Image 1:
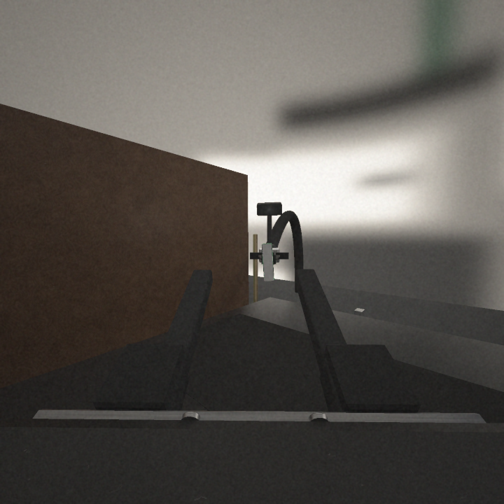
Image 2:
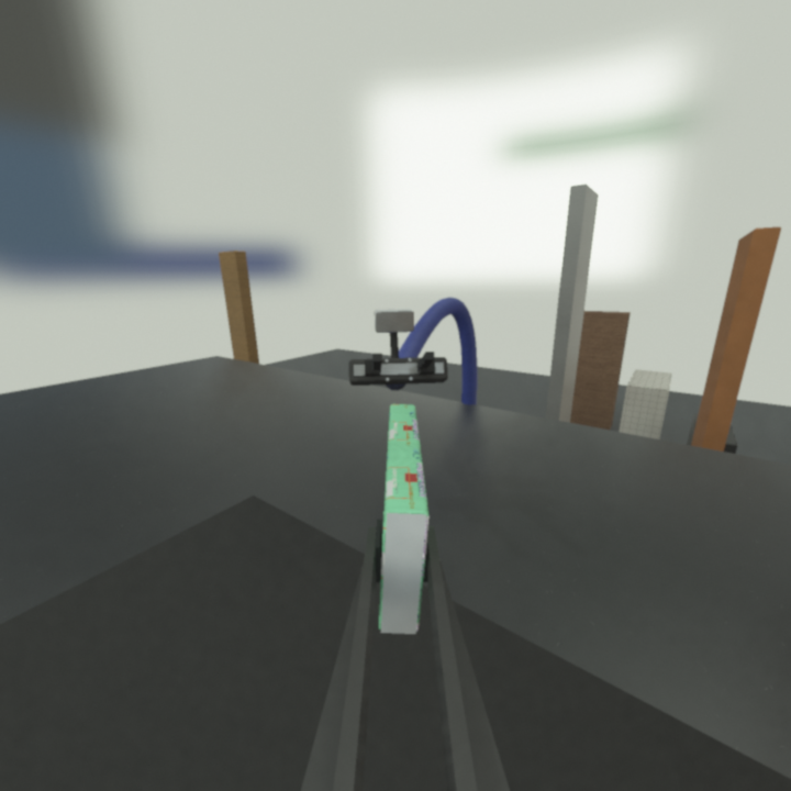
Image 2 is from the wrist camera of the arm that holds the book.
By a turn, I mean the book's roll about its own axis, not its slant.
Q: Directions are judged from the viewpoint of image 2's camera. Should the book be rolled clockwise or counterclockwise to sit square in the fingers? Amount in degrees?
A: Counterclockwise, 4°
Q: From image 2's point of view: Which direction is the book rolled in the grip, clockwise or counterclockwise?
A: Clockwise
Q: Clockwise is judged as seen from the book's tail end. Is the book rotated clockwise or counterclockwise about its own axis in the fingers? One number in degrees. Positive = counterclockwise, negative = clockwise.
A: -4
